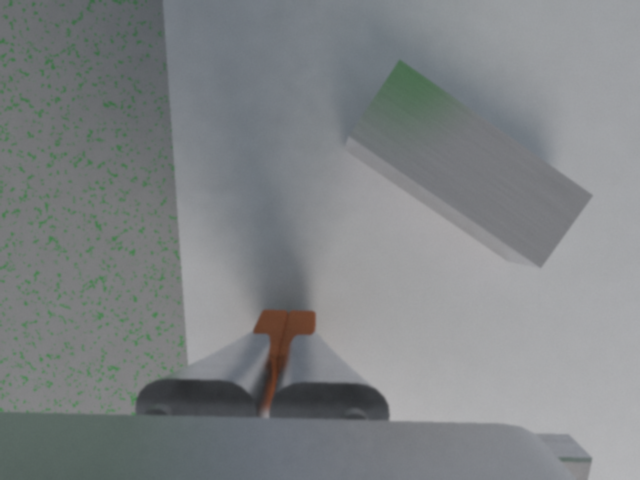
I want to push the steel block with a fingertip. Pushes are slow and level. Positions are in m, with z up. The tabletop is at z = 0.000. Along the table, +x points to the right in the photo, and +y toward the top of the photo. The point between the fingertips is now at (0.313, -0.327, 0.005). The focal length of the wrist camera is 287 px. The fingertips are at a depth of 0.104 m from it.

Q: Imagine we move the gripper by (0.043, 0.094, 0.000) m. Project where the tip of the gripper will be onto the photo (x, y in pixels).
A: (411, 64)

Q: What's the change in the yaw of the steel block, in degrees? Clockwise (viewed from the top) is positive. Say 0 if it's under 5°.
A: 50

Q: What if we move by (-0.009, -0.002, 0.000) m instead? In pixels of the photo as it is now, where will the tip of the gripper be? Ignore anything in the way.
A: (264, 336)
